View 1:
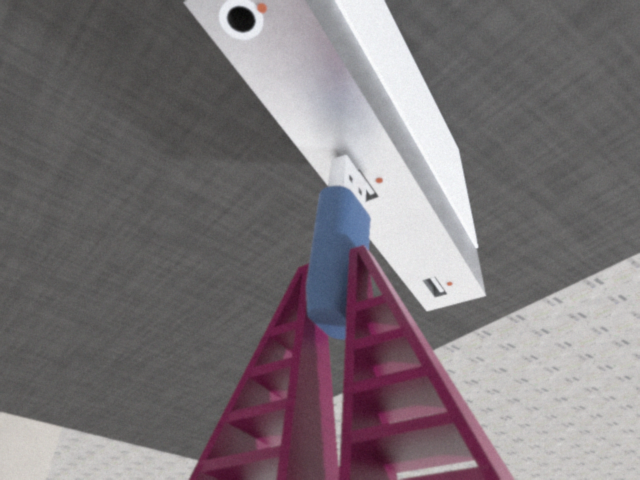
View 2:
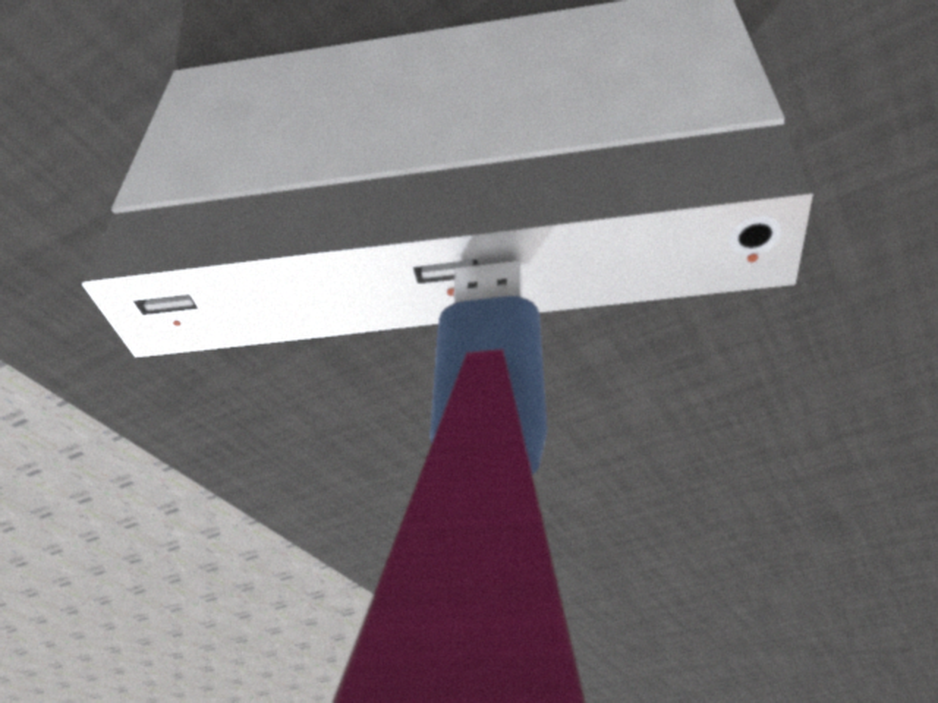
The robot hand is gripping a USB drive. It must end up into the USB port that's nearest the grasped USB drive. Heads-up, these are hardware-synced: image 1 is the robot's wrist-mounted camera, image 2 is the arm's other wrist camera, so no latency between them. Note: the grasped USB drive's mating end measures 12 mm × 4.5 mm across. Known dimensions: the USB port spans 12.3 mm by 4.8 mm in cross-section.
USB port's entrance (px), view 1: (362, 186)
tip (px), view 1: (349, 171)
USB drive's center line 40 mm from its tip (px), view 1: (335, 304)
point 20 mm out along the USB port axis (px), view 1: (364, 243)
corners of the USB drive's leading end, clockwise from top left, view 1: (330, 158), (346, 153), (367, 183), (352, 187)
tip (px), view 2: (489, 273)
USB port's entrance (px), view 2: (446, 271)
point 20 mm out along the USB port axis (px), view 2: (443, 353)
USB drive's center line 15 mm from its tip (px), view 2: (488, 327)
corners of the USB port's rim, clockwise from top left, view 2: (411, 266), (477, 258), (481, 277), (417, 284)
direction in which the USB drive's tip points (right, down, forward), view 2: [0.02, -0.69, 0.72]
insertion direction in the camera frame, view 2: [0.01, -0.76, 0.65]
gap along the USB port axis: 0.15 cm
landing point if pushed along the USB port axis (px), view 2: (488, 267)
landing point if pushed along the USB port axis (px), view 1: (349, 167)
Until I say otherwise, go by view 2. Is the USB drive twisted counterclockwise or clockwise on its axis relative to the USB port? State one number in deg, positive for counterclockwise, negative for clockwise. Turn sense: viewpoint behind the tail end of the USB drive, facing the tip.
0
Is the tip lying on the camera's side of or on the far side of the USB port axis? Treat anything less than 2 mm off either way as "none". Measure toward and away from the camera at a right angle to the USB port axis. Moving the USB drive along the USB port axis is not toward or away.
none
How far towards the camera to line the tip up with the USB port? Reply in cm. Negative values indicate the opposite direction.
-0.11
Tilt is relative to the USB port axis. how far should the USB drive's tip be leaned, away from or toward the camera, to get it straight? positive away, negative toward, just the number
-6°
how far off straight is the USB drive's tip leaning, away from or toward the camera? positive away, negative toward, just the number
+6°
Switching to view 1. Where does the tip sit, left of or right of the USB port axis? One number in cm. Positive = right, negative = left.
-0.33
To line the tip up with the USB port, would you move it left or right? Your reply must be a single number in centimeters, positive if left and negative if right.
-0.33
